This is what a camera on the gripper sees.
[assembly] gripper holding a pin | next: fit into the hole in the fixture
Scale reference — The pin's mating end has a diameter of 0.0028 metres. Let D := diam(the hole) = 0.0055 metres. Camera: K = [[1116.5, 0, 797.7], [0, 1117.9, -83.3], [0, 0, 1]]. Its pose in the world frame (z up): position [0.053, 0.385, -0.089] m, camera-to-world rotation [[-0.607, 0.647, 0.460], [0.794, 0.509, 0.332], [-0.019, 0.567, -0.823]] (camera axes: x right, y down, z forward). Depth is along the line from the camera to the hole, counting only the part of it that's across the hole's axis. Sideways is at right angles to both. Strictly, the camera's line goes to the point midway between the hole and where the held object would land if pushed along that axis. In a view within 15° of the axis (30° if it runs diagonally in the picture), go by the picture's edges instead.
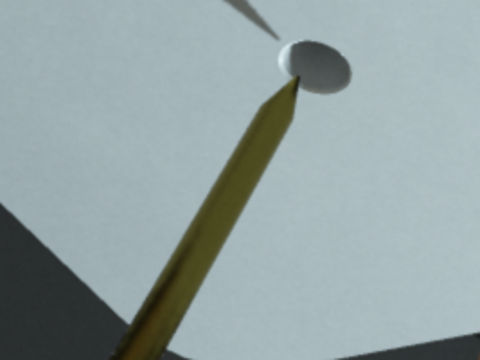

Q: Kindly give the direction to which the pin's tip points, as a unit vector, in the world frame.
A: [-0.07, 0.00, -1.00]
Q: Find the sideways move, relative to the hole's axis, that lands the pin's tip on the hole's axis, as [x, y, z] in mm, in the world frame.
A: [-0.2, 0.9, 0.0]
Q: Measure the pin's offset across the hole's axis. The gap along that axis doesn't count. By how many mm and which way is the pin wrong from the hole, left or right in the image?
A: 0.9 mm left
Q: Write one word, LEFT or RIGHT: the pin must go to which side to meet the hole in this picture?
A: RIGHT
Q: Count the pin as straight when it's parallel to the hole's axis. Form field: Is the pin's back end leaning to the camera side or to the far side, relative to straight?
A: The back end leans 4° to the far side.
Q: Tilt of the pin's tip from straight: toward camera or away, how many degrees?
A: Toward, 4°
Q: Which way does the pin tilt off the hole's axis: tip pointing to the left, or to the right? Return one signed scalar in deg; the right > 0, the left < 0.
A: 0
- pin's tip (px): (297, 77)
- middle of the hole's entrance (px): (315, 67)
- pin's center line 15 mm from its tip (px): (210, 228)
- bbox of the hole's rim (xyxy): [281, 42, 348, 91]
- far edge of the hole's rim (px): (304, 87)
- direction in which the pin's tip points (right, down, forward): [0.06, -0.61, 0.79]
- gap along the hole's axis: 1.5 mm
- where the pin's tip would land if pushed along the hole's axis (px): (304, 64)
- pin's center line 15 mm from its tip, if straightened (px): (215, 221)
